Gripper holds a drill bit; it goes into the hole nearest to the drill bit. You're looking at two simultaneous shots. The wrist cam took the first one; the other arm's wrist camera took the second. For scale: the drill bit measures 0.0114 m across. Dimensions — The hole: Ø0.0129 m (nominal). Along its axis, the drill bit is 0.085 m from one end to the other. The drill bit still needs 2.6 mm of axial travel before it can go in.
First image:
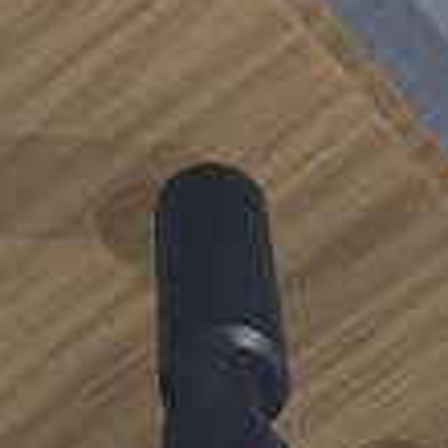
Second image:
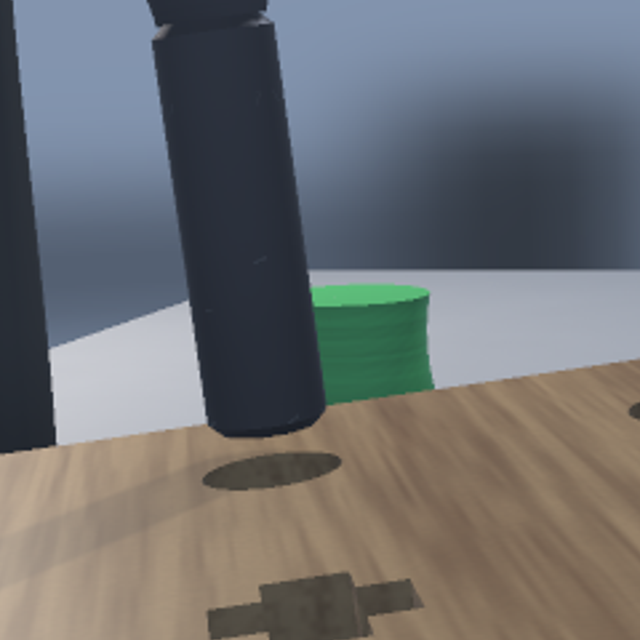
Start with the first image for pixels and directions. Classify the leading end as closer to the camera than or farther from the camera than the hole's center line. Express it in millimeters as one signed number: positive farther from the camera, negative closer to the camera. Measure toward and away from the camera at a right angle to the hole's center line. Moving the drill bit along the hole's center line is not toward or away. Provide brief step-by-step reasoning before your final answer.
The first image: leading end at [210, 211], hole at [155, 236]
The second image: leading end at [268, 426], hole at [272, 470]
Let g be the gap along the axis, d the offset away from the first image's camera, and s the offset to the right in the first image
s ≈ 5.7 mm
In the first image it looks -2.4 mm out along the axis: 0.41 g + 0.91 d - 0.03 s = -2.4
In the second image it looks 4.1 mm out along the axis: 0.97 g - 0.13 d + 0.19 s = 4.1
Solving: g = 2.6 mm, d = -3.6 mm
So: -3.6
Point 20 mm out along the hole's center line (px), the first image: [157, 323]
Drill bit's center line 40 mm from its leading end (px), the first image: [226, 399]
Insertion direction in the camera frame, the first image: [-0.05, -0.45, 0.89]
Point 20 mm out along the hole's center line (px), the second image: [241, 253]
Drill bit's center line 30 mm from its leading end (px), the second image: [224, 111]
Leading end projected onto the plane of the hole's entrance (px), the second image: [272, 453]
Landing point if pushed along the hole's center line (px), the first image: [209, 201]
